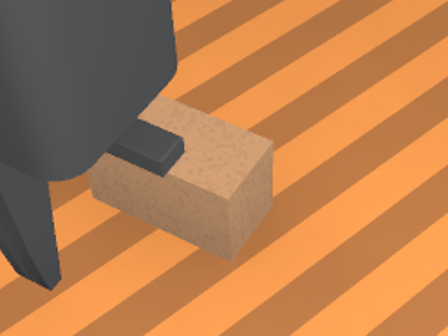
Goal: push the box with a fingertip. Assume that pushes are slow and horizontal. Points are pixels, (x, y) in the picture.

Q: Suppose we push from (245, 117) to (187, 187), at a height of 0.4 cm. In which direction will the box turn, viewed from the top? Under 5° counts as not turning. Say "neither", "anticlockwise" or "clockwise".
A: neither
